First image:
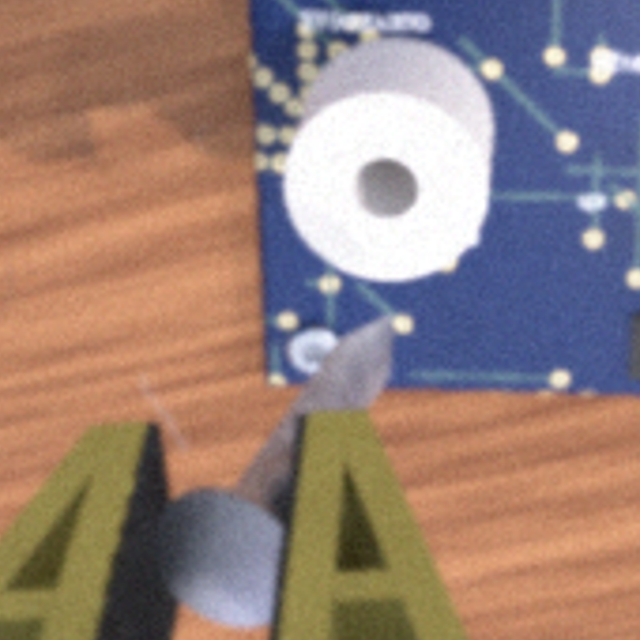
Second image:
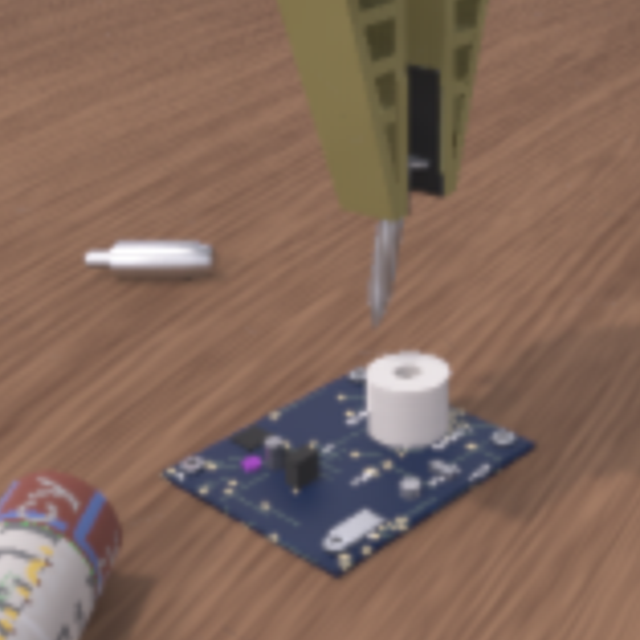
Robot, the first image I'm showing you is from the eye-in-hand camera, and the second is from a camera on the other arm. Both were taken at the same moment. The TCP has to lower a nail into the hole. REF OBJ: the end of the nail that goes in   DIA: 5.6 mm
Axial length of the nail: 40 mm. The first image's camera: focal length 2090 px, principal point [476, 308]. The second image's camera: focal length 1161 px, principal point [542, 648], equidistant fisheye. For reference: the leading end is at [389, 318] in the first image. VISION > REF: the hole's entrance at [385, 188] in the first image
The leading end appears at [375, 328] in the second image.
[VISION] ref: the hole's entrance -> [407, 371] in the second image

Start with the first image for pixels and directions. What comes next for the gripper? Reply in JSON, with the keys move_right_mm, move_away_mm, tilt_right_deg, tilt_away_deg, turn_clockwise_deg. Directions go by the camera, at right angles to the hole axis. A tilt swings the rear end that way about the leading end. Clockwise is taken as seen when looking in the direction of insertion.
{"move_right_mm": -2.6, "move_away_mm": -8.9, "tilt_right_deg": 13, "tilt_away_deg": -3, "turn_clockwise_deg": 0}
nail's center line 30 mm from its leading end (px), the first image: [272, 492]
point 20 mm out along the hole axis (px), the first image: [366, 287]
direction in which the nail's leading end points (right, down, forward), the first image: [0.28, -0.46, 0.85]
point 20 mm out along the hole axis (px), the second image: [407, 291]
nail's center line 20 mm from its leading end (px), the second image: [387, 244]
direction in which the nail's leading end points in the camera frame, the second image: [-0.19, 0.85, 0.50]
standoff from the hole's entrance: 8.4 mm
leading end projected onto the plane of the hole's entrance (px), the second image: [375, 361]
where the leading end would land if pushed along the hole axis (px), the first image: [397, 276]
